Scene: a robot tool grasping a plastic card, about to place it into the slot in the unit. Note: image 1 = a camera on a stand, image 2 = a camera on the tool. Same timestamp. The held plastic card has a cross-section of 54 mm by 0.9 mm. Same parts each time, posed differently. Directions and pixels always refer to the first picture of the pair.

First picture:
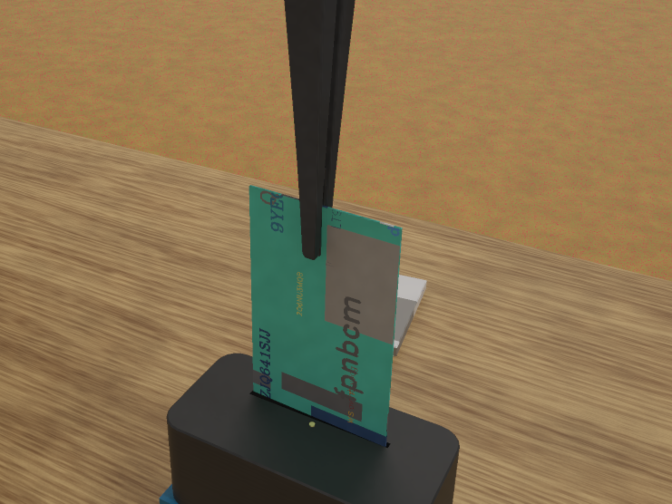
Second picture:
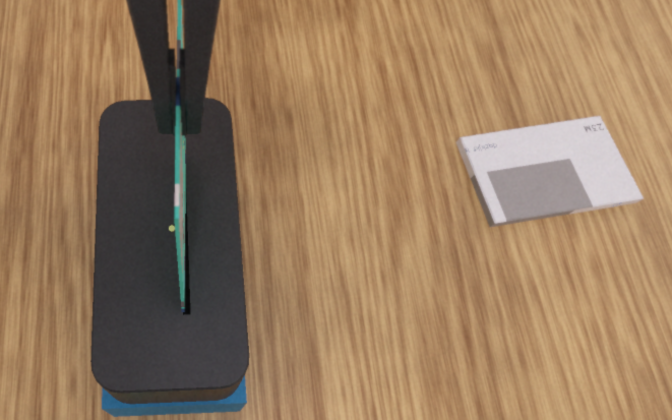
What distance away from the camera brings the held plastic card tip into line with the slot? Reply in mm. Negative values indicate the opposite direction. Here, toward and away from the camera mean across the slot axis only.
0
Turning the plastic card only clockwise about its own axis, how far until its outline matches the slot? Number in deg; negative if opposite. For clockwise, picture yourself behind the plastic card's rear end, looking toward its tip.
-2
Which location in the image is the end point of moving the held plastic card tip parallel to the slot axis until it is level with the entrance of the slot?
(317, 417)

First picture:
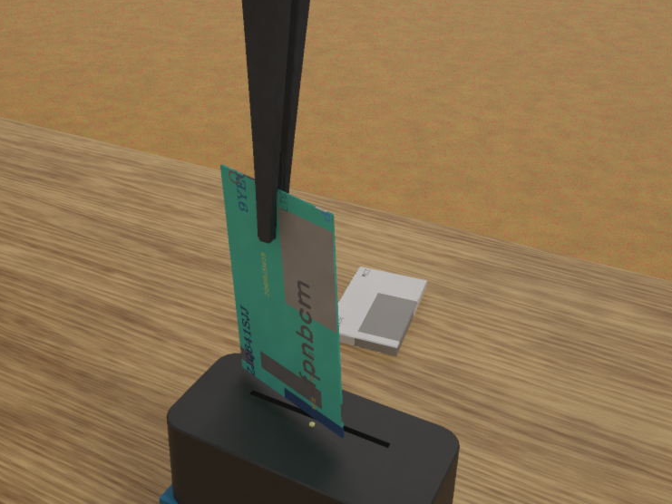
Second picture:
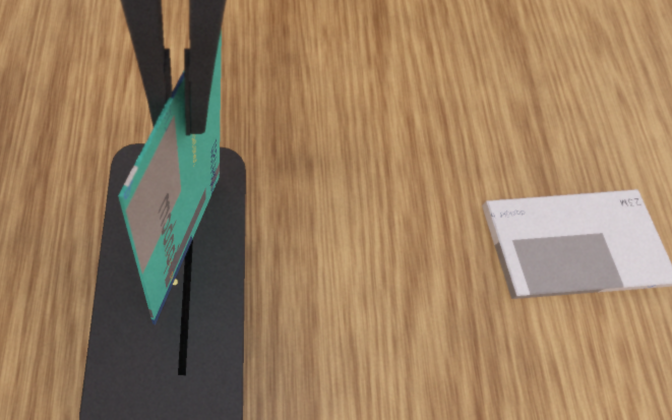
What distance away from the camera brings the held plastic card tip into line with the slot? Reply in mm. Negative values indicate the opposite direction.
-5
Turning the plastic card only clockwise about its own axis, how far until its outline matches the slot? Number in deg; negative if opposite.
-19
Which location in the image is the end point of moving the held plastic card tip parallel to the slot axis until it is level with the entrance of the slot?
(290, 407)

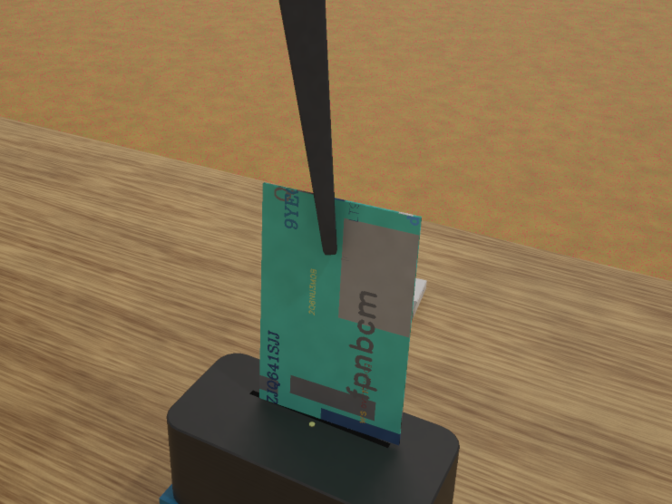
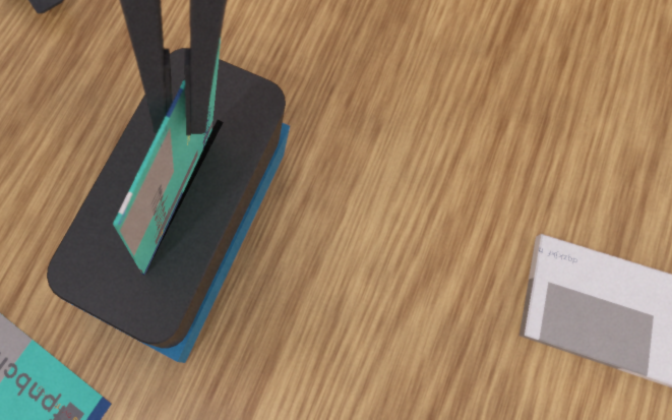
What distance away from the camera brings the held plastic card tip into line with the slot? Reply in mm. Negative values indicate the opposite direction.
+2
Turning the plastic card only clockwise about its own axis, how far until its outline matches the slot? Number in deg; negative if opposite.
+3
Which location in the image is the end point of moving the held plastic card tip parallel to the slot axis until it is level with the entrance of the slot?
(326, 422)

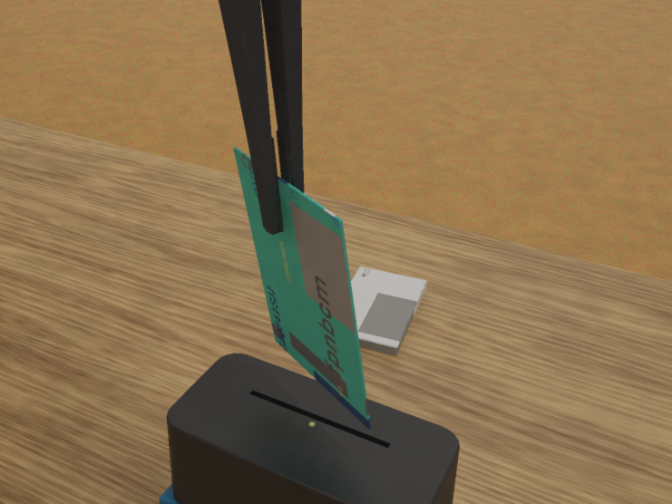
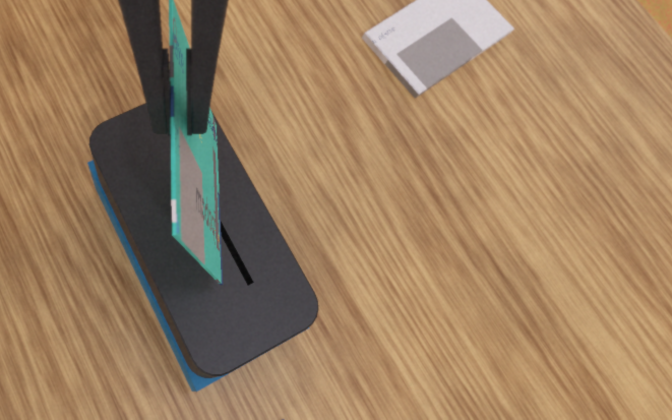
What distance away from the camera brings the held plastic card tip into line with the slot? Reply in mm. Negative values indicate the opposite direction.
0
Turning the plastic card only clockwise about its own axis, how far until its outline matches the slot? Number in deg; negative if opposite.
-26
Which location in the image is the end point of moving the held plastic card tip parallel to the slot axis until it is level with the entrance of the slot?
(319, 417)

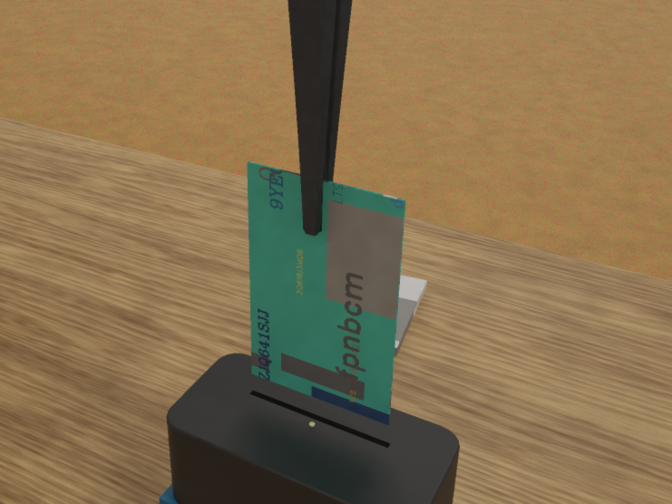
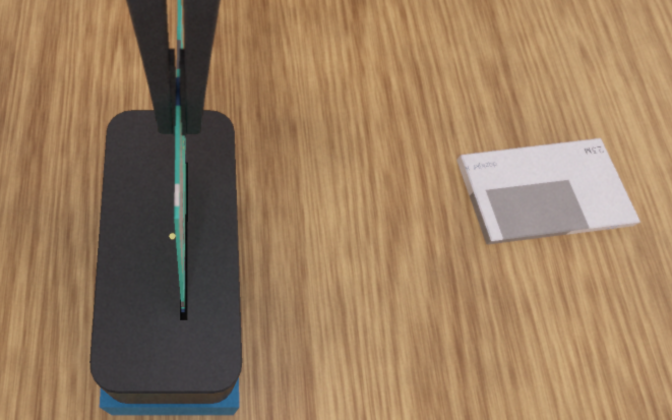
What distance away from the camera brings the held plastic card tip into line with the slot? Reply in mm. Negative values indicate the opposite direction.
0
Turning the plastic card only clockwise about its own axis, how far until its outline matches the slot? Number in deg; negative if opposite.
0
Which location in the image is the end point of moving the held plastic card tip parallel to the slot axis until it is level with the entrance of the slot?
(317, 417)

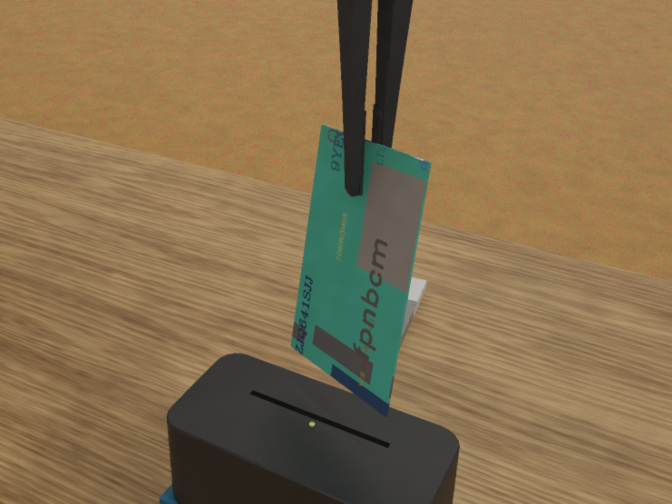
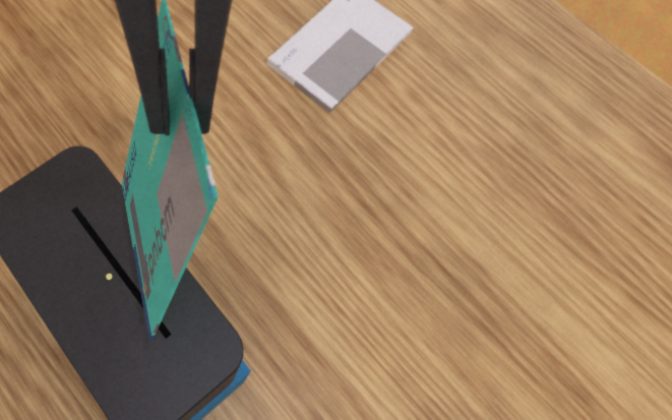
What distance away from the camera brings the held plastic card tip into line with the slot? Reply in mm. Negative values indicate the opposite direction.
-3
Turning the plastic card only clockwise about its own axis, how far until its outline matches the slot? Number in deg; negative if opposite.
-27
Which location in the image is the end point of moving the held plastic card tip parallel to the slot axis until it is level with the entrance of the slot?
(334, 412)
